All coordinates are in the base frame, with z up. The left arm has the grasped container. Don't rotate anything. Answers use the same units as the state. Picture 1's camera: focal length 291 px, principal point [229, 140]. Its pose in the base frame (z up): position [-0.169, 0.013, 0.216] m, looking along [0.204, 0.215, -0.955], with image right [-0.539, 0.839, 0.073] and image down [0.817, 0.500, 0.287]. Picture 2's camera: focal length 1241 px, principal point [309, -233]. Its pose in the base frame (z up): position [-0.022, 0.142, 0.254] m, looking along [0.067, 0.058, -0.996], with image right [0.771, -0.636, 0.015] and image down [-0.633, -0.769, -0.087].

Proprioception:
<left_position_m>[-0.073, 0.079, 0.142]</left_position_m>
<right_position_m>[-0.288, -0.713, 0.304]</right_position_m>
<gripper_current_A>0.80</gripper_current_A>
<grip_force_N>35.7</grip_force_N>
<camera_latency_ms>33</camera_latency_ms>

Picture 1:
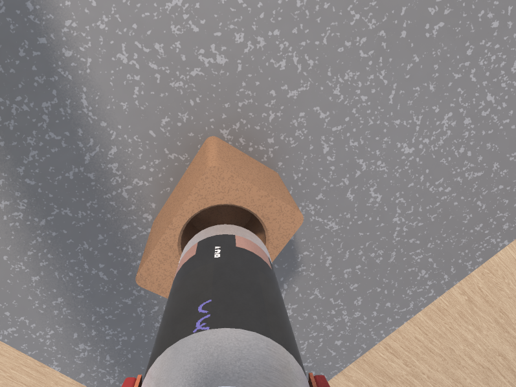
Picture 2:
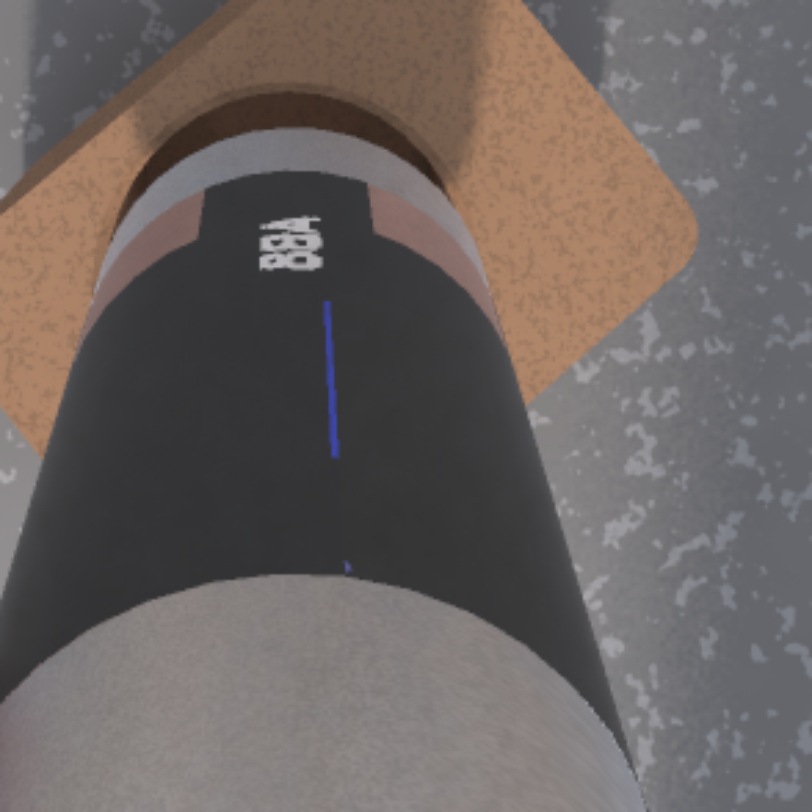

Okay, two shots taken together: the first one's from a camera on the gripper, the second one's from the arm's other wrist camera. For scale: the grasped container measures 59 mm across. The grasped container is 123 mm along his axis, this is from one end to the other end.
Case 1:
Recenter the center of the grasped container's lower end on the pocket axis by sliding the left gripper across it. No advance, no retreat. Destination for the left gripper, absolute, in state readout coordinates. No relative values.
[-0.075, 0.078, 0.142]
